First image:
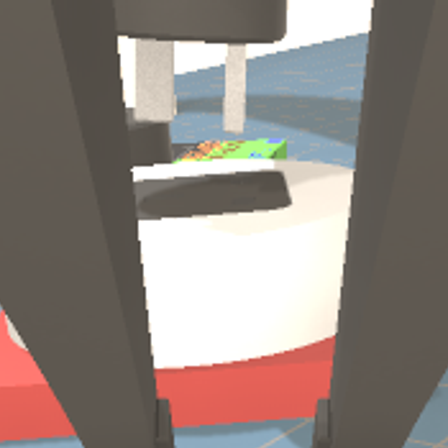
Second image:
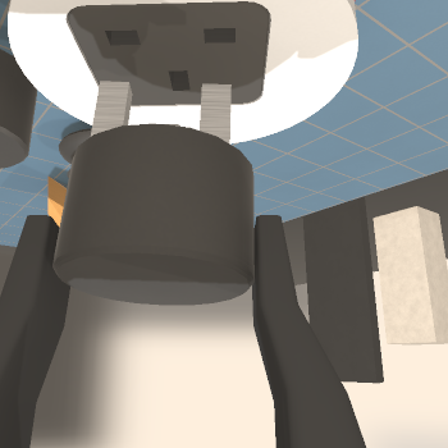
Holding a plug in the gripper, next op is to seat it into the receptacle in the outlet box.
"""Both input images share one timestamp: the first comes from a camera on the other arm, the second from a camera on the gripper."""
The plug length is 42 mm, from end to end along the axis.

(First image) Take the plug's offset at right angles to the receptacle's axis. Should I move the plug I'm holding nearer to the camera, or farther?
I should move it nearer.

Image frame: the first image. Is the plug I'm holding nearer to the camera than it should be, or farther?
It's farther than it should be.

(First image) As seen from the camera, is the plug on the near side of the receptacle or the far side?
far

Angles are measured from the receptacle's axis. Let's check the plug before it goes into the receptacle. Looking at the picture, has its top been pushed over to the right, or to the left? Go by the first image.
Right

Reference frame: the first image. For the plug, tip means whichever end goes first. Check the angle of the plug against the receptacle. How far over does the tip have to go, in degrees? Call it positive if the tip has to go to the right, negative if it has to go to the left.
+7°

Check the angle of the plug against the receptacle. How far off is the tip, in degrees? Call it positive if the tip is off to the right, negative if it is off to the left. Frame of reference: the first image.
-7°
